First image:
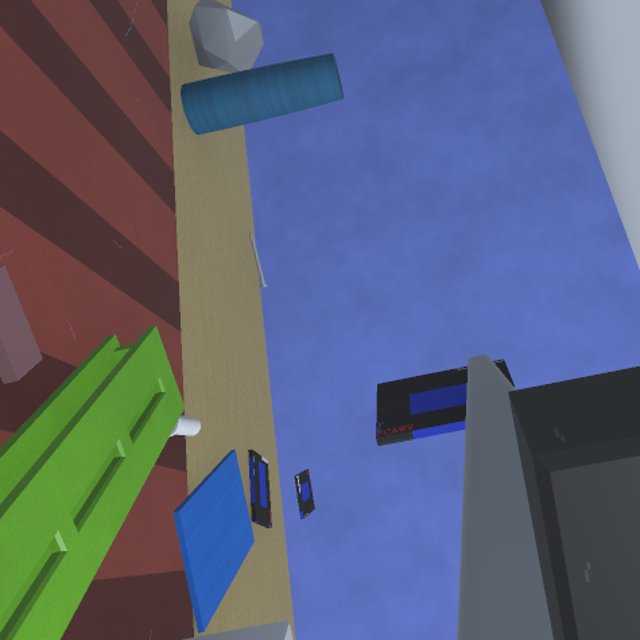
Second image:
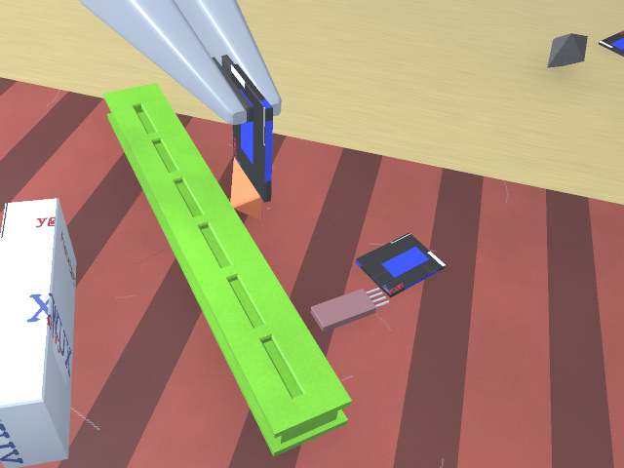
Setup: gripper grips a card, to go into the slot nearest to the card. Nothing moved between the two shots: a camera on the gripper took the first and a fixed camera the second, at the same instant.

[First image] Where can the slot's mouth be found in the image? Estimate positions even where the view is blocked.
[100, 482]
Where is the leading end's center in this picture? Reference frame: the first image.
[377, 412]
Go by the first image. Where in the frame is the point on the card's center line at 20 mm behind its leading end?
[462, 396]
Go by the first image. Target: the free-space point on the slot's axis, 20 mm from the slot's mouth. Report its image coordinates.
[185, 465]
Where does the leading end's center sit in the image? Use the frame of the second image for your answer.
[251, 178]
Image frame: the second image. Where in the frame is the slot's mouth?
[245, 299]
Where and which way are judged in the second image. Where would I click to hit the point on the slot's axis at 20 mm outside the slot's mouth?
[245, 264]
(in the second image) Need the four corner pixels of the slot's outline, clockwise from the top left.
[228, 278], [237, 275], [264, 323], [254, 326]
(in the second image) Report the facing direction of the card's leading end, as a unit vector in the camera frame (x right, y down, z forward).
[-0.06, 0.72, 0.69]
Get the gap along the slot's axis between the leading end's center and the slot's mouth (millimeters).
64.5
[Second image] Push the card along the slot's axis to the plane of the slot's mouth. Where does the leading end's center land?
[251, 311]
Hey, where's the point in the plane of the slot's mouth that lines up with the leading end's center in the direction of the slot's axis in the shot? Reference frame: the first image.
[110, 466]
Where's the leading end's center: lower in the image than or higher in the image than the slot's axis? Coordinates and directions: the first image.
higher
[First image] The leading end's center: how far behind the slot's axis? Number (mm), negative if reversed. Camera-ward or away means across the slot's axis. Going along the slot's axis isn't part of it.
5.3
